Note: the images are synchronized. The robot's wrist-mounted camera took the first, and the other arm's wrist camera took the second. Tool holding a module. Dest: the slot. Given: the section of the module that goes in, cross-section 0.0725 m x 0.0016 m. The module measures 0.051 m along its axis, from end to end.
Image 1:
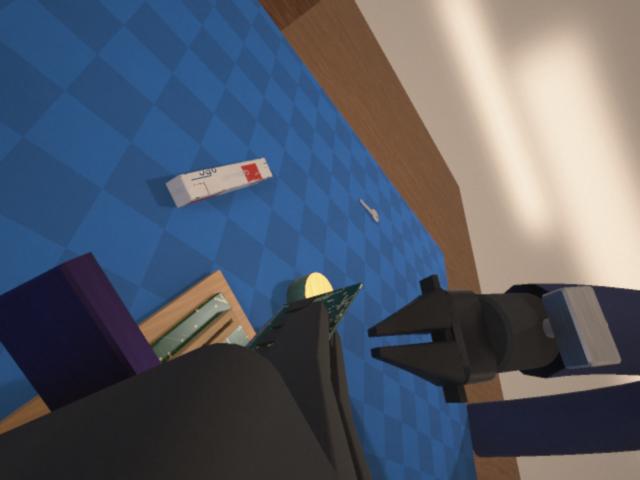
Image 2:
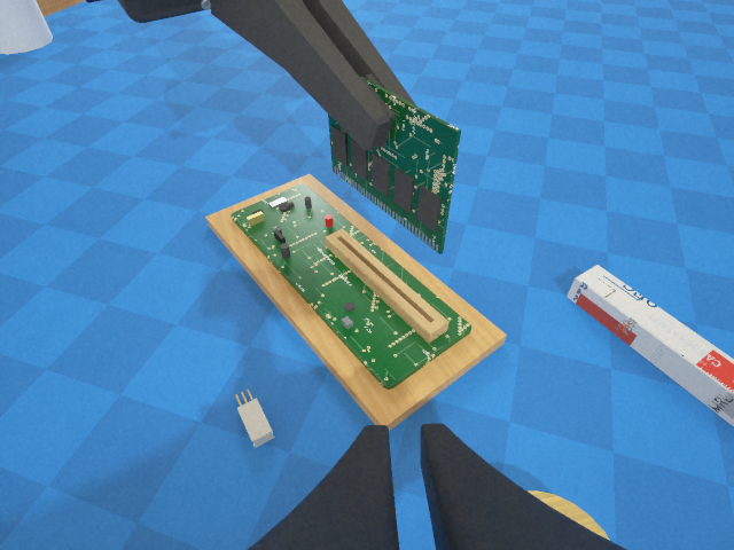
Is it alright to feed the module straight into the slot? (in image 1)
Yes. It's lined up and straight, so push it straight in.
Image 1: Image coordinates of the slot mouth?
[192, 357]
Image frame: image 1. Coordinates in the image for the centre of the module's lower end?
[247, 345]
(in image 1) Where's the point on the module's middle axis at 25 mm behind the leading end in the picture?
[287, 336]
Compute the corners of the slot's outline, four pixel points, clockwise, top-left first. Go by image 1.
[138, 405], [230, 319], [232, 322], [140, 409]
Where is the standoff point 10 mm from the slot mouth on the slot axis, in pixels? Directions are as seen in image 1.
[204, 354]
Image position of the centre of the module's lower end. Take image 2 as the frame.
[382, 208]
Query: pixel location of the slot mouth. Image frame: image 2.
[381, 275]
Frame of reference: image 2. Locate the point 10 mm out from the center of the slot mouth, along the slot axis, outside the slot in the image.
[381, 260]
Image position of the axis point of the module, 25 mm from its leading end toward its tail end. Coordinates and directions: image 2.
[383, 156]
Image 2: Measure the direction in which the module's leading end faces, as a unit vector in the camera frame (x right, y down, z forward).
[0.00, 0.69, 0.73]
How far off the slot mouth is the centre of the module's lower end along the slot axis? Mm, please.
41 mm
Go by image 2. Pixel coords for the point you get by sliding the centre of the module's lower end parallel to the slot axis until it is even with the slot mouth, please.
[381, 275]
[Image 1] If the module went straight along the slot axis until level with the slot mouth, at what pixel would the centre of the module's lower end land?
[192, 357]
